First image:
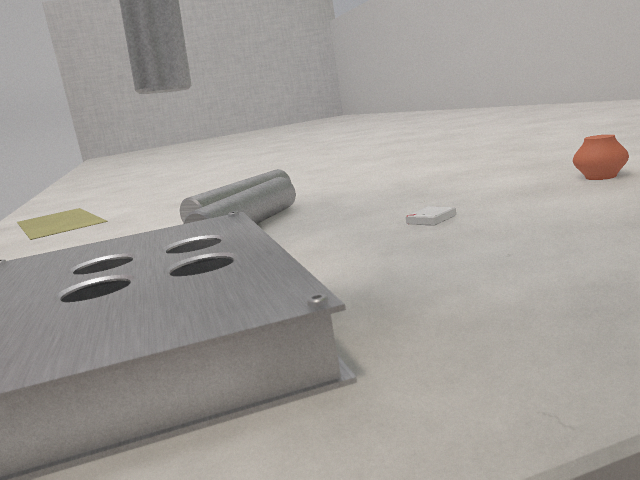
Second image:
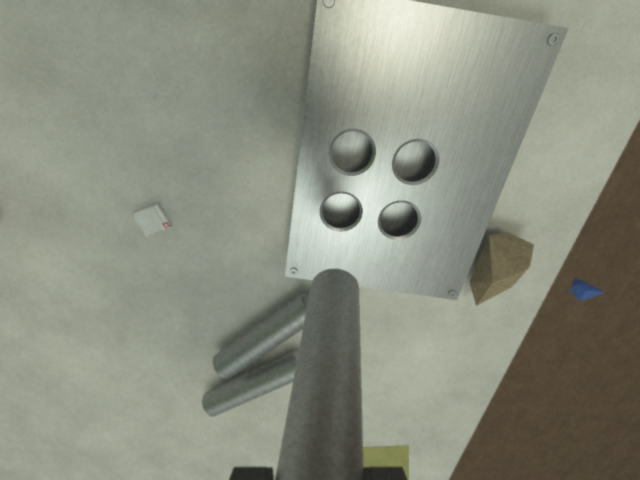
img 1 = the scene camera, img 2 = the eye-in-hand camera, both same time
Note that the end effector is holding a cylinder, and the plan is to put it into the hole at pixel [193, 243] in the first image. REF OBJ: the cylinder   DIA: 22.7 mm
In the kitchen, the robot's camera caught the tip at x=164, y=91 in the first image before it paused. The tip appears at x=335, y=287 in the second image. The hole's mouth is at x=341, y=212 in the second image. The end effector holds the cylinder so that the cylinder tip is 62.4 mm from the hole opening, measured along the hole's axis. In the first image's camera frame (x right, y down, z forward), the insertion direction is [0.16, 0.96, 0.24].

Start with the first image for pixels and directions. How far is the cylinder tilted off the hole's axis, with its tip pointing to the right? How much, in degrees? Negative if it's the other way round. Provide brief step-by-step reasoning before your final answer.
Tip at x=164, y=91
30 mm back along its center line: x=151, y=13
If it were straight, that would be at x=147, y=14
The difference has a component of 4.1 px to the right
At about 2.58 px/mm, that's 4.1 / 2.58 = 1.6 mm
Its tail end leans asin(1.6 / 30) = 3° that way, so its tip points to the left
Answer: -3
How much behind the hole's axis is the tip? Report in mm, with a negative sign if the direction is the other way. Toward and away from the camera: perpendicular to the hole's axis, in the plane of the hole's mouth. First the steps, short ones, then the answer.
The first image: tip at x=164, y=91, hole at x=193, y=243
The second image: tip at x=335, y=287, hole at x=341, y=212
Let g be the gap along the axis, d the offset away from the first image's camera, and s the offset to the right in the first image
s ≈ 1.6 mm
In the first image it looks 63.7 mm out along the axis: 0.98 g + 0.21 d = 63.7
In the second image it looks 35.1 mm out along the axis: 0.39 g + 0.89 d - 0.24 s = 35.1
Solving: g = 62.3 mm, d = 12.6 mm
Answer: 12.6
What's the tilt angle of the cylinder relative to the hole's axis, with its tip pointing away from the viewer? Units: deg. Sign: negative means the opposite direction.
0
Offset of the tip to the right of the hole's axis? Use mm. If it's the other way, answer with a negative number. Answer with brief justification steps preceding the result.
Tip at x=164, y=91, hole at x=193, y=243
Gap along the axis ≈ 62.4 mm
Pushed straight in, it lands at x=195, y=237
Its miss has a component of 3.9 px to the right
Scale that way ≈ 2.4 px/mm
Offset = 3.9 / 2.4 = 1.6 mm
Answer: 1.6
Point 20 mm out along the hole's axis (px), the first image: x=183, y=196
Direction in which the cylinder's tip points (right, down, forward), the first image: [0.11, 0.97, 0.22]
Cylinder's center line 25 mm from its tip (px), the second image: x=332, y=322
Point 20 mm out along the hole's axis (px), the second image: x=341, y=226
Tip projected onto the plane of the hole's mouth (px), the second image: x=334, y=230
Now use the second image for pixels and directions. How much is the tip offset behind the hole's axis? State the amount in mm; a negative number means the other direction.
12.0
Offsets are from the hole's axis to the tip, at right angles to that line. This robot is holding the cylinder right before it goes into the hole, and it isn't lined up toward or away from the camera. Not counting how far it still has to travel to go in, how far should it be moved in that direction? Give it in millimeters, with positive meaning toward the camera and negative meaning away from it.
+12.0 mm
